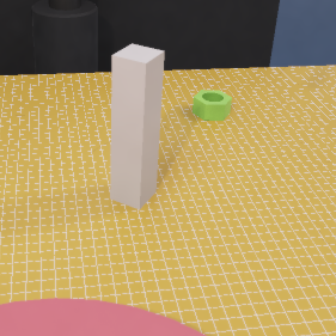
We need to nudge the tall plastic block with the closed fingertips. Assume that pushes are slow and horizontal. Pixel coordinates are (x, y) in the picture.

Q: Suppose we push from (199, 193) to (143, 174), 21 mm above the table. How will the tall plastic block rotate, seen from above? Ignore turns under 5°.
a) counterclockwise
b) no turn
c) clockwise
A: b
